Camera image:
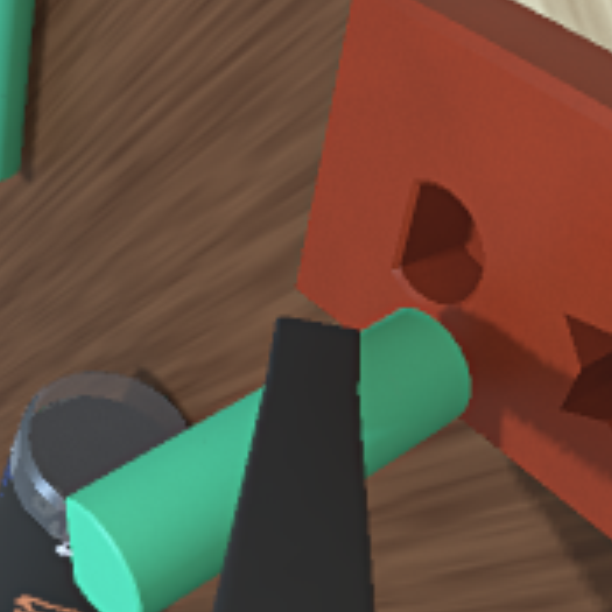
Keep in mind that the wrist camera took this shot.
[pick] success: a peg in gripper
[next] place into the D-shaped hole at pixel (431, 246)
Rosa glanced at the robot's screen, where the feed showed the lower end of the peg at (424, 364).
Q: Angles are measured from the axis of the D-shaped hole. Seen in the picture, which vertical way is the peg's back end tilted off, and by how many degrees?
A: Down, 5°
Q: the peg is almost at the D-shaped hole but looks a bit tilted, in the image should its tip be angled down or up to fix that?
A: its tip should be angled down.
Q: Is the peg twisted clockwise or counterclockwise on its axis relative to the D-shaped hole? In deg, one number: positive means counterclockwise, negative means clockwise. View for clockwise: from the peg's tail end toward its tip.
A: +3
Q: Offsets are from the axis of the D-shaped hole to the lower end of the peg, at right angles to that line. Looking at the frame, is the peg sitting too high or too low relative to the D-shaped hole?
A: Too low
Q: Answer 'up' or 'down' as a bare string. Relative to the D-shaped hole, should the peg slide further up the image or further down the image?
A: up
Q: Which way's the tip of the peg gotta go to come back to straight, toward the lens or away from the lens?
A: Away
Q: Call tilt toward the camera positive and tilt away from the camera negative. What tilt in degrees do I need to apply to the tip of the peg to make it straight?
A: -4°
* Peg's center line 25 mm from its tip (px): (301, 440)
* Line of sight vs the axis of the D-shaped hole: 46 degrees
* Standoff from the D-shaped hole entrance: 7.6 mm
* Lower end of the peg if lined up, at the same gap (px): (396, 260)
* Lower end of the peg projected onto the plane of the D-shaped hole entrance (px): (458, 347)
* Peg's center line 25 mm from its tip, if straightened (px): (299, 423)
